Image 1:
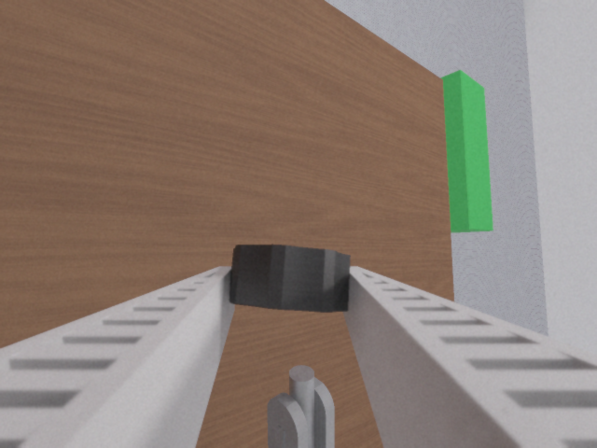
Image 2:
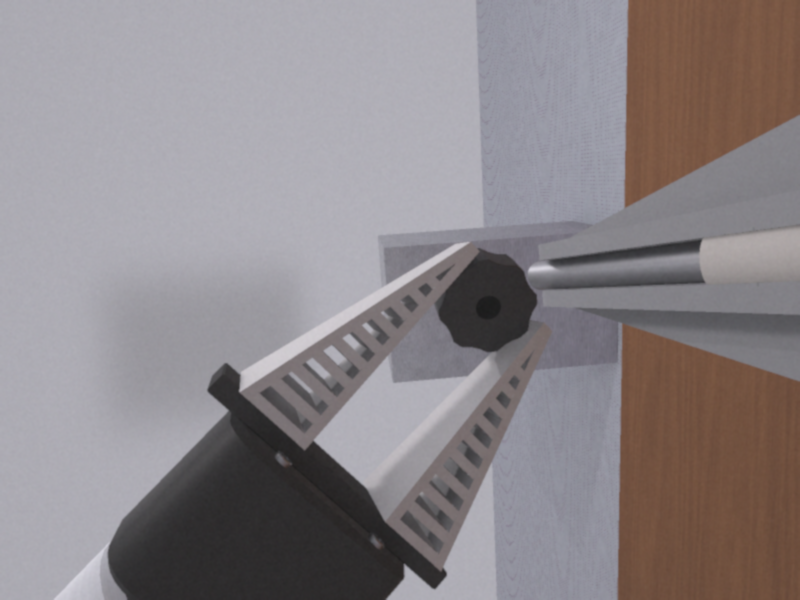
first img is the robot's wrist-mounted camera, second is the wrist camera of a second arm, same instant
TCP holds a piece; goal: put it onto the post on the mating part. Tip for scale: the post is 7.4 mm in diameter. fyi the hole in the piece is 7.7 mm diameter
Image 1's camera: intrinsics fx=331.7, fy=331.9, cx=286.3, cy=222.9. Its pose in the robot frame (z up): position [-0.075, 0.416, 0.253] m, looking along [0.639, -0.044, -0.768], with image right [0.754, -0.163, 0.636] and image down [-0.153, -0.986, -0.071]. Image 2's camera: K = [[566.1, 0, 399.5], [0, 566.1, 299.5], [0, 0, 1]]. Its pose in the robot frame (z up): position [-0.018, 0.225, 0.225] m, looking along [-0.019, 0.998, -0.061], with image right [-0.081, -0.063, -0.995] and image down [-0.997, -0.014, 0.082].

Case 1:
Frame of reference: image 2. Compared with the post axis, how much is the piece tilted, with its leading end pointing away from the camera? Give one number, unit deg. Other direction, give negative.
-13

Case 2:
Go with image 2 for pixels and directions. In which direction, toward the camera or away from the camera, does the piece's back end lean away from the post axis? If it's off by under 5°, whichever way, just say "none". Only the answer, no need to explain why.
away

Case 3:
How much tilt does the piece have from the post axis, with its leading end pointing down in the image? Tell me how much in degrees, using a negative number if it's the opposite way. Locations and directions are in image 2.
20

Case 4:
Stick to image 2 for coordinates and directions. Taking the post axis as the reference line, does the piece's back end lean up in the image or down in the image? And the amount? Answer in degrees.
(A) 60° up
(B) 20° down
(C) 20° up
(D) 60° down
C
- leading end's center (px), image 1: x=286, y=305
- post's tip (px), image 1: x=301, y=373
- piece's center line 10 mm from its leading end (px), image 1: x=290, y=265
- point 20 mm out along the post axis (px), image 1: x=301, y=309
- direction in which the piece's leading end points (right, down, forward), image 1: [-0.08, 0.98, -0.18]
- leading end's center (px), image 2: x=488, y=307
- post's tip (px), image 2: x=540, y=275
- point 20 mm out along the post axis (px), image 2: x=504, y=278
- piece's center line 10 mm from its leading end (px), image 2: x=481, y=296
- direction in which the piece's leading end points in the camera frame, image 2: [0.06, 0.34, -0.94]
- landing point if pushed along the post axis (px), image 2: x=530, y=308
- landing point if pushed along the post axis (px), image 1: x=288, y=393
